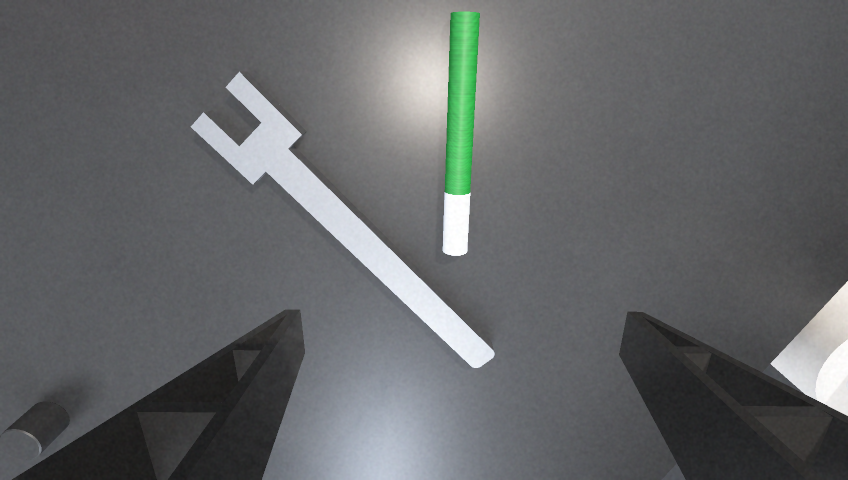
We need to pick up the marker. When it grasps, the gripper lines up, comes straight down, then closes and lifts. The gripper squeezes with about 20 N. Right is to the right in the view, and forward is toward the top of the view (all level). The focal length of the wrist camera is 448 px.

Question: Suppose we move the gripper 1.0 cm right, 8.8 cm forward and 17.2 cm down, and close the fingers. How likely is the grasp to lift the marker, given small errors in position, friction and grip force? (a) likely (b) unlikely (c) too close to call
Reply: a

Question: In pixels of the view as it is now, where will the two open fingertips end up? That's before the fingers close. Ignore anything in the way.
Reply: (385, 20) and (540, 20)

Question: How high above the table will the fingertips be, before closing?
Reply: 0.6 cm

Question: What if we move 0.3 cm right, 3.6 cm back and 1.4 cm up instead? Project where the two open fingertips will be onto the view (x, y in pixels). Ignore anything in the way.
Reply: (314, 476) and (634, 478)

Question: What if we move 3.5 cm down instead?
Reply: (329, 273) and (580, 274)
